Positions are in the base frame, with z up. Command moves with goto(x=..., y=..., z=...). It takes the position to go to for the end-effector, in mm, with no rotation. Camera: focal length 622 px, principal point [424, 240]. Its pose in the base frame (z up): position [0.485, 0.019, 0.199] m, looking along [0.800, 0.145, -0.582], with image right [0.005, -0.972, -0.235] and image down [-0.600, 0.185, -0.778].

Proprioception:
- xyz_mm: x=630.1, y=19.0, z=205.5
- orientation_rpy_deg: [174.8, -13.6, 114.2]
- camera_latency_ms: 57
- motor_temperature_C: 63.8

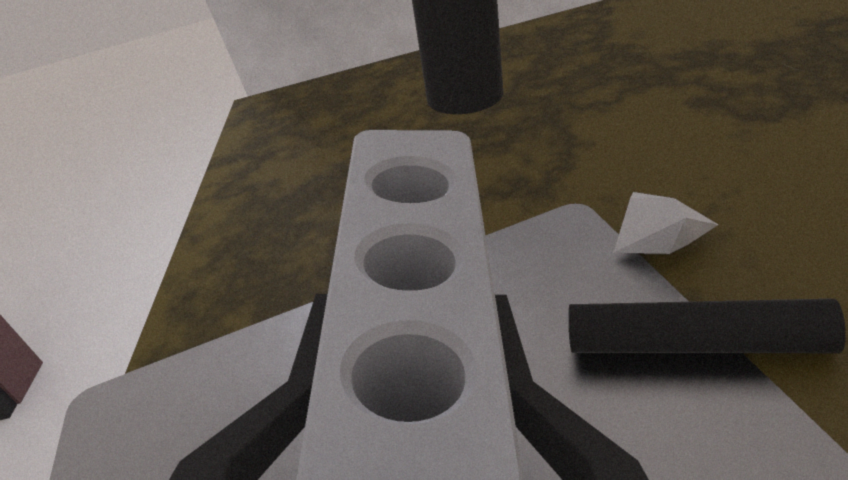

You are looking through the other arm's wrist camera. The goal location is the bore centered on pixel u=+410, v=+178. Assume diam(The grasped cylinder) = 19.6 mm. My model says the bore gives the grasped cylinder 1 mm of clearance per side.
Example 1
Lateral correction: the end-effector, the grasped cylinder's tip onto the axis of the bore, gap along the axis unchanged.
goto(x=629.9, y=32.4, z=209.0)
